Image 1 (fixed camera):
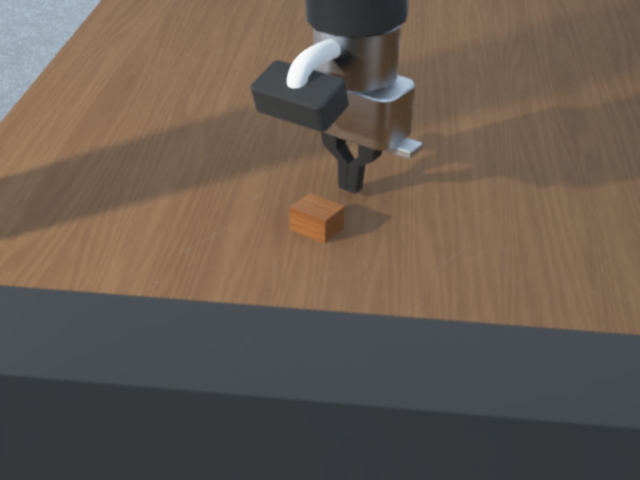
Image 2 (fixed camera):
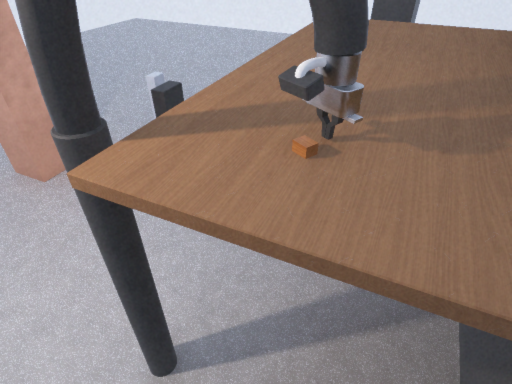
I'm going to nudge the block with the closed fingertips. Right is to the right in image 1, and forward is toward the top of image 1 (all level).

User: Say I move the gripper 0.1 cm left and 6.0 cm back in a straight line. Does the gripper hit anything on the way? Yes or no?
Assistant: Yes
